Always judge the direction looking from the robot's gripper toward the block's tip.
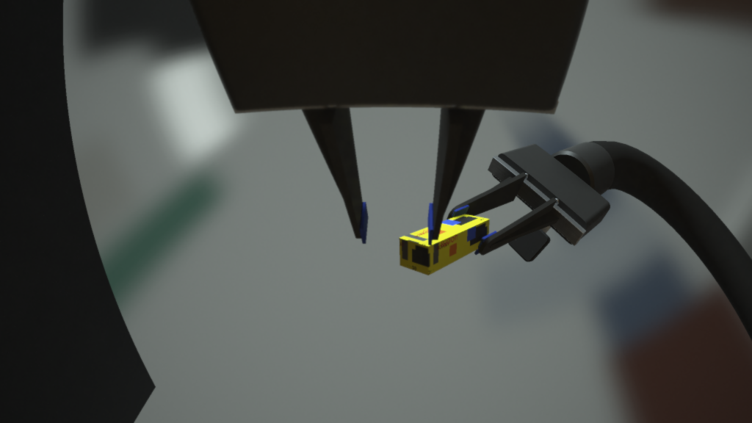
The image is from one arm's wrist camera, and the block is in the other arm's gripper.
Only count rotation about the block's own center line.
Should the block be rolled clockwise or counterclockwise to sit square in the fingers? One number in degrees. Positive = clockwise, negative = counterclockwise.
-29.5
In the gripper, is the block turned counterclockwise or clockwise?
Clockwise
